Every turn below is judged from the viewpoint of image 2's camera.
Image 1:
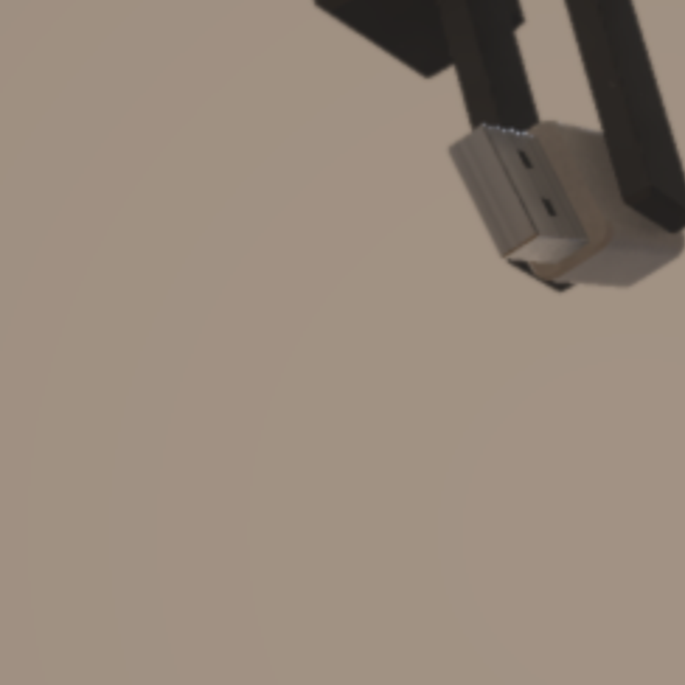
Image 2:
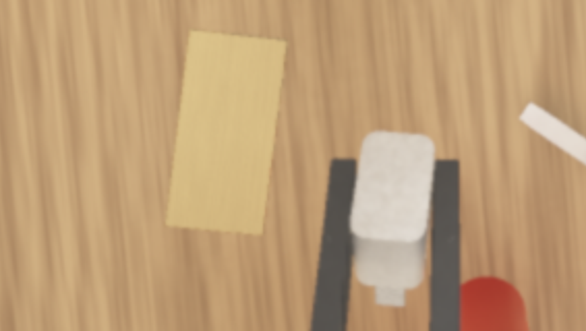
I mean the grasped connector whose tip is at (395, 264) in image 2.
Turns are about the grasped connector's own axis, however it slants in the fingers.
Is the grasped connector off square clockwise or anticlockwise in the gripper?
clockwise
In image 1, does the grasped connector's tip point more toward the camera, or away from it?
toward
